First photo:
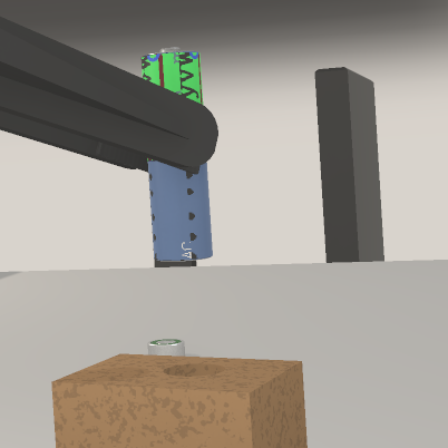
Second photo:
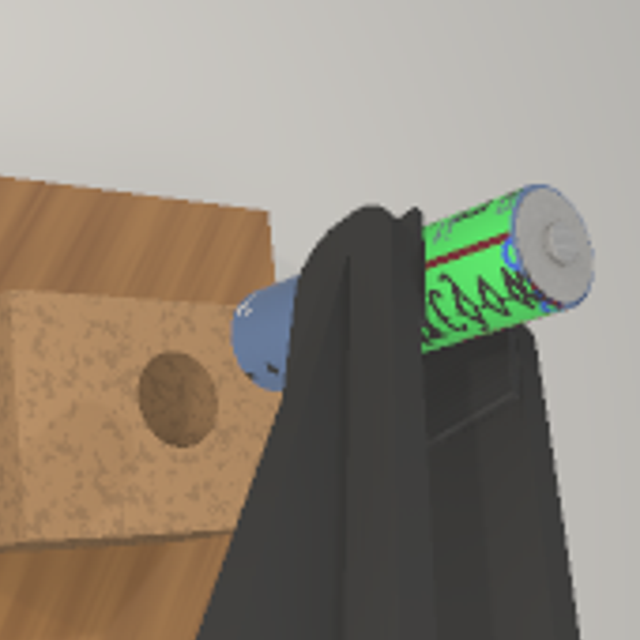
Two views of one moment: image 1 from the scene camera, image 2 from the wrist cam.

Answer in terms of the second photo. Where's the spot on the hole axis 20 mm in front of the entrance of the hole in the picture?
(258, 375)

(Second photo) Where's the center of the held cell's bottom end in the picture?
(271, 341)

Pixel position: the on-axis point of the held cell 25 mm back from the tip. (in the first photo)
(176, 156)

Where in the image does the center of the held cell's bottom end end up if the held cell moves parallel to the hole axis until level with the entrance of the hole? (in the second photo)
(163, 377)

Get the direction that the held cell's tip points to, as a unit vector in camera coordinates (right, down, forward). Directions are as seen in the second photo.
[-0.68, 0.27, 0.68]

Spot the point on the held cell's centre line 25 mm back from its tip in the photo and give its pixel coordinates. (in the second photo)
(398, 298)

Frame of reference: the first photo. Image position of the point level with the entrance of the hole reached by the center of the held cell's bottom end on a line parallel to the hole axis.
(190, 366)

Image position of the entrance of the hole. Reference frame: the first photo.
(194, 369)

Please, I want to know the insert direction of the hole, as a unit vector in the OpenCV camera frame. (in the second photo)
[-0.68, 0.27, 0.68]

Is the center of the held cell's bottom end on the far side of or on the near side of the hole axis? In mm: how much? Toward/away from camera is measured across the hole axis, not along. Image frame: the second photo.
Near side, 1.5 mm

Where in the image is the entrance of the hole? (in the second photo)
(178, 399)

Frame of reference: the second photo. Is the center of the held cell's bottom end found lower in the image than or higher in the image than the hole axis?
Higher

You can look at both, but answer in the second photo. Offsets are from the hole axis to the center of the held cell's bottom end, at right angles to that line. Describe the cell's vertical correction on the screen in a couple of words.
Move it down

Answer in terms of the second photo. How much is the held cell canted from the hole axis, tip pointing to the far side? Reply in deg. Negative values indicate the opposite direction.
0

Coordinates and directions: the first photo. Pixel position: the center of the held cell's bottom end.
(183, 258)

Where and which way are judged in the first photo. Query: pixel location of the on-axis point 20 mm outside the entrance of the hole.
(188, 287)

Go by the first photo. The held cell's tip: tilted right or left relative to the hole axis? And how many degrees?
0°
